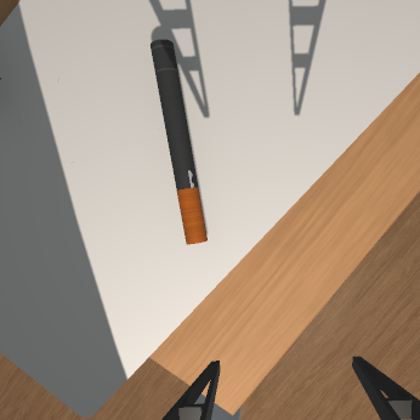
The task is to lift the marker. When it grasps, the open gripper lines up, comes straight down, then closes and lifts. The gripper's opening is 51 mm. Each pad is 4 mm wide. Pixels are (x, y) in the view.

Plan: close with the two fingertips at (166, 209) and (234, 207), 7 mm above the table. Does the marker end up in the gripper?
Yes.
